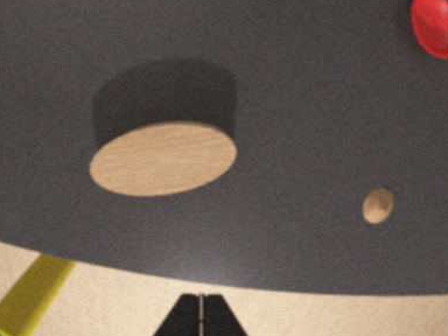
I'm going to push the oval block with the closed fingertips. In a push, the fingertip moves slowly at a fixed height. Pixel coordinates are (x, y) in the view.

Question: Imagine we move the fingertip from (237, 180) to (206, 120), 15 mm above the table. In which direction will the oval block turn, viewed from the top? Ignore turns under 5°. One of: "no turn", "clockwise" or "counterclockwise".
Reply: counterclockwise
